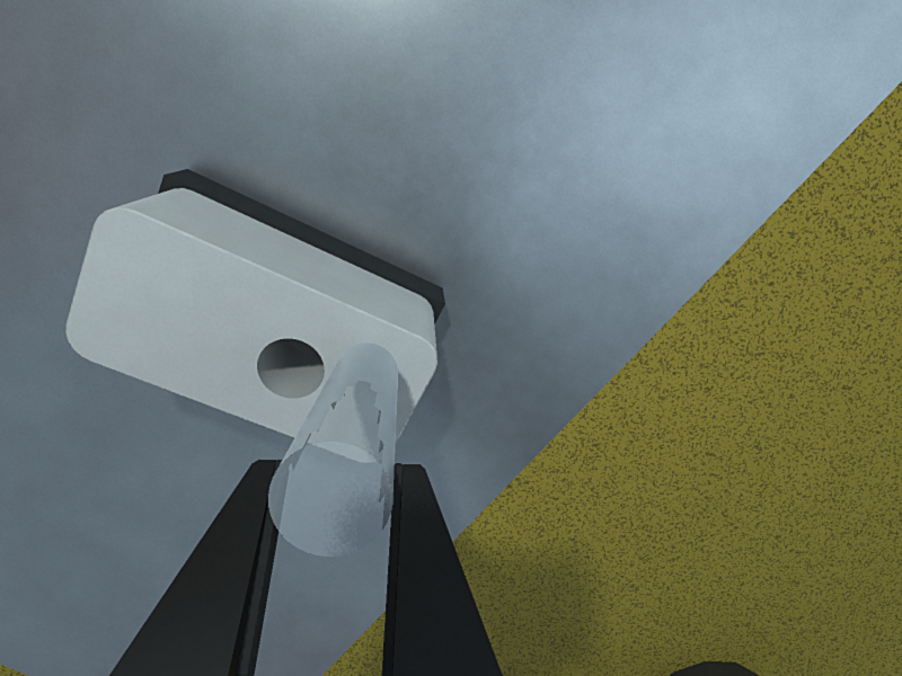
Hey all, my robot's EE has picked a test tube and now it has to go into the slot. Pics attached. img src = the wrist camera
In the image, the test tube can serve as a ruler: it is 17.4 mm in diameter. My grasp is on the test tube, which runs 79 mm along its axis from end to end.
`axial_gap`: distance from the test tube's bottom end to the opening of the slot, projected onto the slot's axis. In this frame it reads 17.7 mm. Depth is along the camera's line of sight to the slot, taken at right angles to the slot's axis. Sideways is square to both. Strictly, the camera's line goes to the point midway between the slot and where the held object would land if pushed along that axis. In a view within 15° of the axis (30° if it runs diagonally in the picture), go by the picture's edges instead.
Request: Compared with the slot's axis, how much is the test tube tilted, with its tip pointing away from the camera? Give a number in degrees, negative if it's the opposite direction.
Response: 12
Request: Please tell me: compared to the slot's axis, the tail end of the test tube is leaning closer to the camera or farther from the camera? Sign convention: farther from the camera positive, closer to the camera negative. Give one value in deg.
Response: -12
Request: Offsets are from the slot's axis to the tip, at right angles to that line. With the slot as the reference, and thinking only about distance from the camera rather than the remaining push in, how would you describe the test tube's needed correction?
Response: Further from the camera
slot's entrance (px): (290, 369)
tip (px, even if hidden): (367, 372)
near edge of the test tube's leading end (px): (376, 347)
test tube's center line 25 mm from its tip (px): (360, 396)
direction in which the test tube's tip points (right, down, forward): [-0.08, -0.17, 0.98]
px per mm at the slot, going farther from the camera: 2.8
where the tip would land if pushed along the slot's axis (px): (372, 348)
